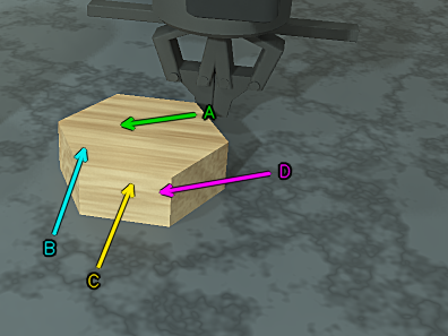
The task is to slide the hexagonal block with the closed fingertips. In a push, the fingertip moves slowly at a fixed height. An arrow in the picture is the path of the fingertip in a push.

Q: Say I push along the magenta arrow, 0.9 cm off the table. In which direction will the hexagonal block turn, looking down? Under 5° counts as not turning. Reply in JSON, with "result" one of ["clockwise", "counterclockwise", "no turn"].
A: {"result": "clockwise"}
